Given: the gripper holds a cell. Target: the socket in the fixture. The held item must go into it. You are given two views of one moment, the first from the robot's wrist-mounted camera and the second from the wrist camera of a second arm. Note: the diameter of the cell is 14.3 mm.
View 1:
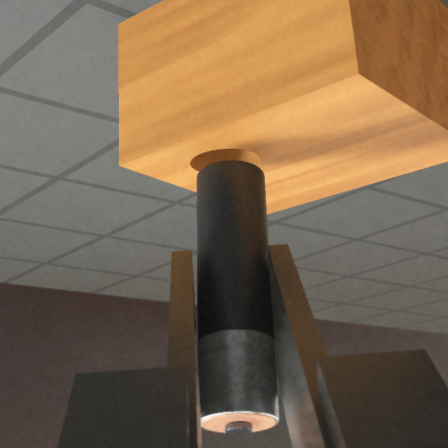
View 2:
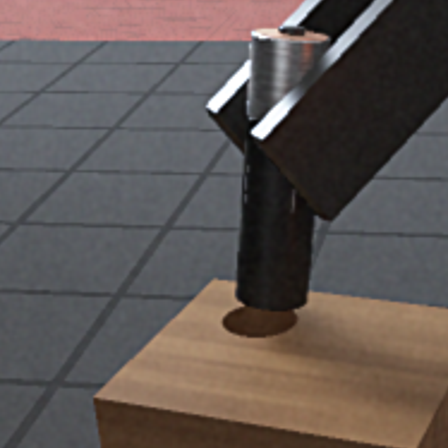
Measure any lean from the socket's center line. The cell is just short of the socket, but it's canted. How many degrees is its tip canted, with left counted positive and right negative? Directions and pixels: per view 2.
+7.6°
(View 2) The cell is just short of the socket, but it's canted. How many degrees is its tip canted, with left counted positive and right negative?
+7.6°
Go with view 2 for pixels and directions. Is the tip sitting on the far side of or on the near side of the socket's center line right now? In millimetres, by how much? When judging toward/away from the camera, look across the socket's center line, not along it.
far side, 0.3 mm
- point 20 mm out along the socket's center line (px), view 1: x=230, y=253
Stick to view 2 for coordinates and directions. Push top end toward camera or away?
toward
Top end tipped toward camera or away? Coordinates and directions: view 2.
away
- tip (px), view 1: x=230, y=176
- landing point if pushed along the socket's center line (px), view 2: x=272, y=318
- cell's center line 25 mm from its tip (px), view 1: x=234, y=289
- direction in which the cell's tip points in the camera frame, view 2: [-0.09, 0.90, 0.42]
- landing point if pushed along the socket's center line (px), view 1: x=229, y=157
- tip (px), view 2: x=271, y=299
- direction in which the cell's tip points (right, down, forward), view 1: [-0.02, -0.83, 0.56]
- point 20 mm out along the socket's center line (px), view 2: x=253, y=225
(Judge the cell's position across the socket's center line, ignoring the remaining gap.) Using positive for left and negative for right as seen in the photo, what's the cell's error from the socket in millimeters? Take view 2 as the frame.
-2.5 mm
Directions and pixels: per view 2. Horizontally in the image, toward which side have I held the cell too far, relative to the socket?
The right.
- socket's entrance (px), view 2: x=259, y=320
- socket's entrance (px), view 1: x=225, y=162
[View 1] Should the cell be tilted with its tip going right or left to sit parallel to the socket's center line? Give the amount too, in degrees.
left, 1.5°
